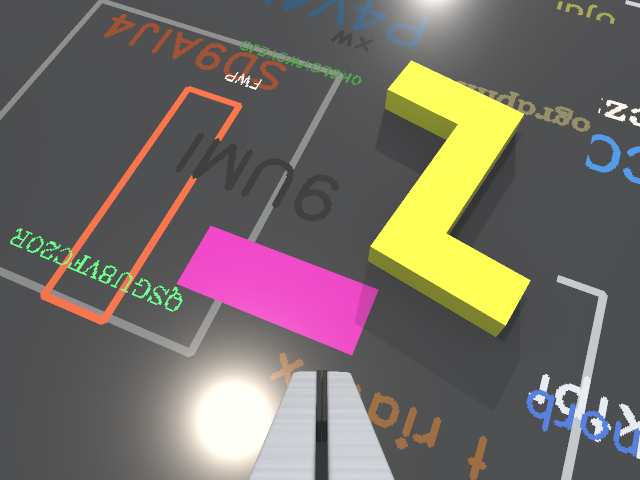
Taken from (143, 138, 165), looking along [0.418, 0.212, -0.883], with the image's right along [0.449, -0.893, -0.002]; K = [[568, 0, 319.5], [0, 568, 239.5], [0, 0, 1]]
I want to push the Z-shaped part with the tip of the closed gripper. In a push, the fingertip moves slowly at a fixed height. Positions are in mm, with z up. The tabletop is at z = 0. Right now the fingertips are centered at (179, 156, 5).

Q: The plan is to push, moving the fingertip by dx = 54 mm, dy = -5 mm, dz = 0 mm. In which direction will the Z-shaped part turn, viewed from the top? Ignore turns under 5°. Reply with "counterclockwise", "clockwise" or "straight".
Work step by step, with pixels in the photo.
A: The push goes from (321, 379) to (412, 237).
In the photo, it goes mostly up.
The center of mass is at (449, 184).
The push's line passes through the center of mass.
Pushing up, through the center of mass, slides it with almost no turn.
Answer: straight

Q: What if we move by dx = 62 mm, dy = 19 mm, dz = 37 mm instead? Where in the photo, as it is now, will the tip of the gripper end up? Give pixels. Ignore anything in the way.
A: (359, 115)

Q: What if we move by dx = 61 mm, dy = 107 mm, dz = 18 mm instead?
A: (119, 64)

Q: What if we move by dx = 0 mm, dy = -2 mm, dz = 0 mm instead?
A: (328, 382)

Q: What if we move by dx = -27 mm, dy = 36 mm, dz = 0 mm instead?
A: (163, 407)
